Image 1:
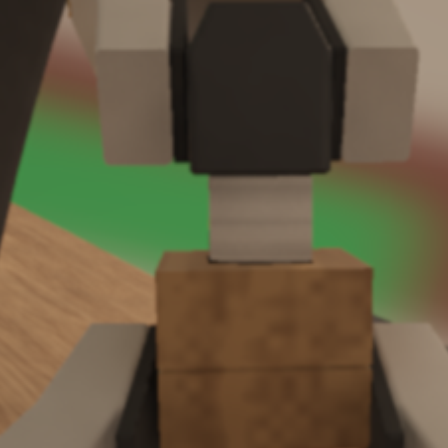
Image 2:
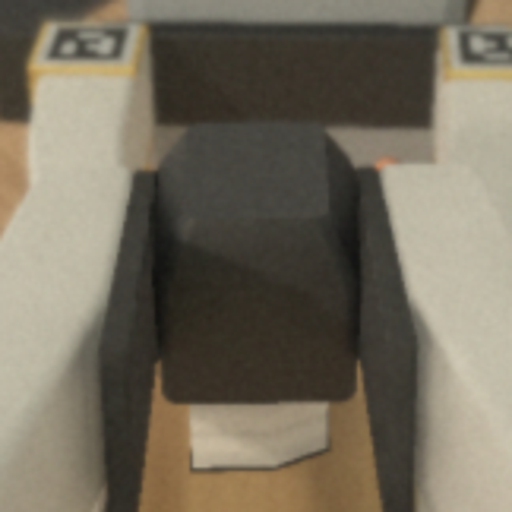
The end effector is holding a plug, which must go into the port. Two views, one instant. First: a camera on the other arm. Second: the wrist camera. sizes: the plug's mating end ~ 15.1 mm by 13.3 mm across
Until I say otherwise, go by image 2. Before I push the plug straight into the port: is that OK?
Yes. It's lined up and straight, so guide it straight in.
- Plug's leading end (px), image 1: (258, 257)
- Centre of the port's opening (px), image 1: (258, 258)
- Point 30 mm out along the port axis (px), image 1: (255, 31)
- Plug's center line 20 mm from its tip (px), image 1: (256, 108)
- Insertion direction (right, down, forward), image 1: [0.01, 0.98, 0.21]
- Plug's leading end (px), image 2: (259, 409)
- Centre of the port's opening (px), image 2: (259, 409)
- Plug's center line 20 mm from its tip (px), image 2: (257, 270)
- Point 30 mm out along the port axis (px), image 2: (256, 191)
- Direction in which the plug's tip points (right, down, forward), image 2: [0.02, 0.72, 0.70]
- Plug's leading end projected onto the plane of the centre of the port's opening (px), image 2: (259, 410)
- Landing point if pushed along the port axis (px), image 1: (258, 258)
